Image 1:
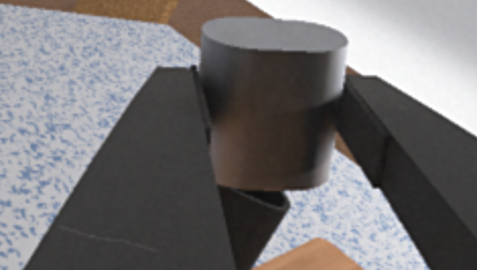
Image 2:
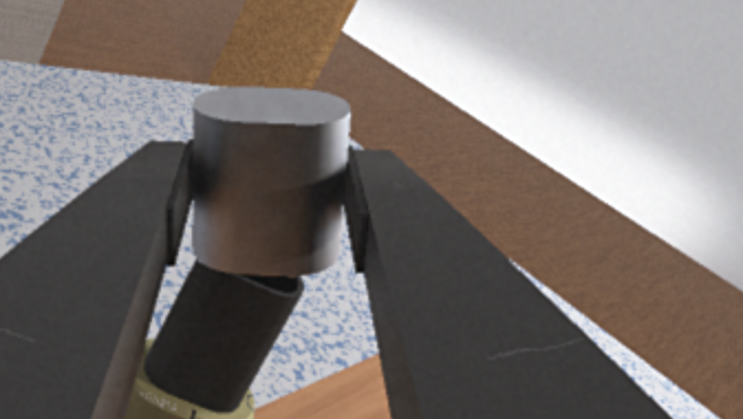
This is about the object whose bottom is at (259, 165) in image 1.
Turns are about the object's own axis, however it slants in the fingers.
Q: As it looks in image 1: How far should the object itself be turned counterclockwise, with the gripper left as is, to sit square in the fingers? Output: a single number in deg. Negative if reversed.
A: 0
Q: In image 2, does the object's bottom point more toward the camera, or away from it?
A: away
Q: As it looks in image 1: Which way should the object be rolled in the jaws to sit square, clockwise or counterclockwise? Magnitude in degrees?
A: 0°
